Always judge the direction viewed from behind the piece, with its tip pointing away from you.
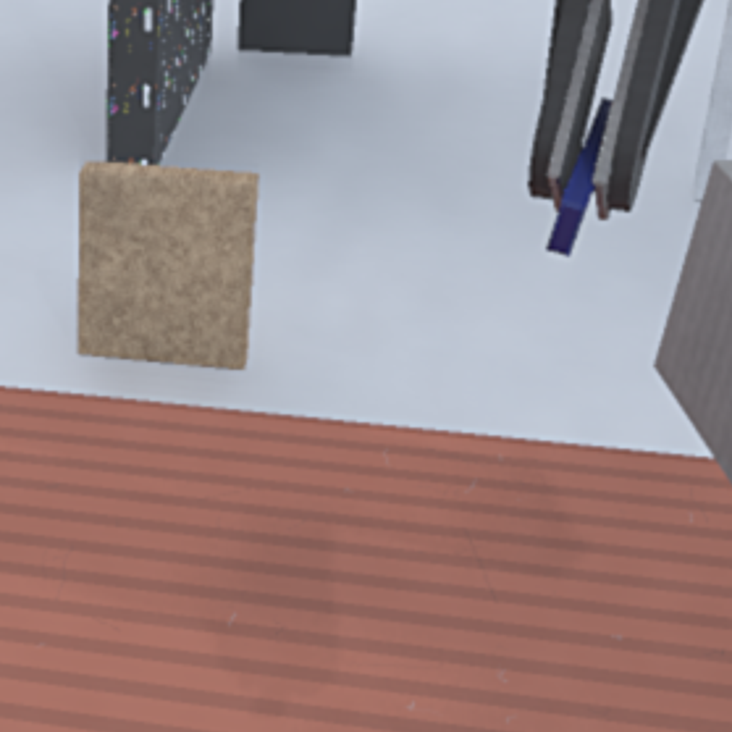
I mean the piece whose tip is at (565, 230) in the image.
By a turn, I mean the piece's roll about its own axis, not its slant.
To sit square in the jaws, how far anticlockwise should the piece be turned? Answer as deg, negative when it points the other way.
-9.3
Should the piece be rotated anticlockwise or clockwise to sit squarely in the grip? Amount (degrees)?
clockwise, 9.3°
